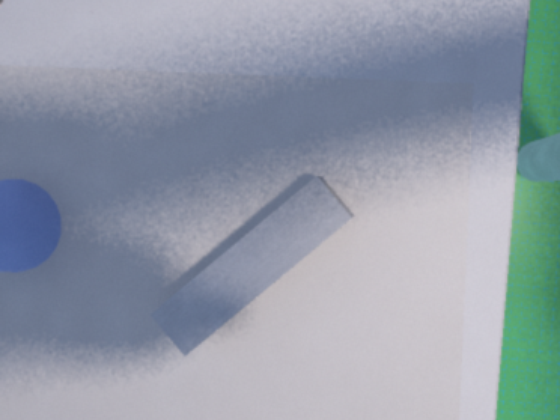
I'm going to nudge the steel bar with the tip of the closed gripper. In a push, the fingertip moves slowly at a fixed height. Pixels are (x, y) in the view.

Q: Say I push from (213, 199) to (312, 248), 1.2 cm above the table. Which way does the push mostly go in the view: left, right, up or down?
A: right

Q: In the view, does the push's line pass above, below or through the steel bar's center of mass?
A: Above it

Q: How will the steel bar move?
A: It slides, and turns clockwise by about 35° (seen from above).
